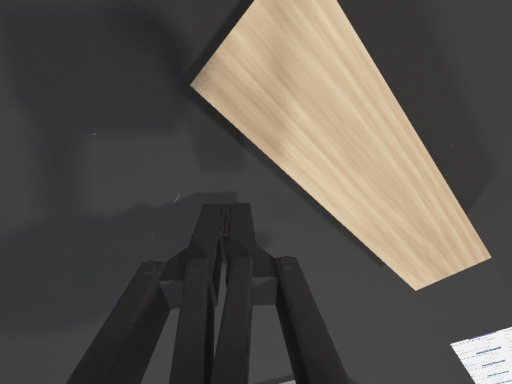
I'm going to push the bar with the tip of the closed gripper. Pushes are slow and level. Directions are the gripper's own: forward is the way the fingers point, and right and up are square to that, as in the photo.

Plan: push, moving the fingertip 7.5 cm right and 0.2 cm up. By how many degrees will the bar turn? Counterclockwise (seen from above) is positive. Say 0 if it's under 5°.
13
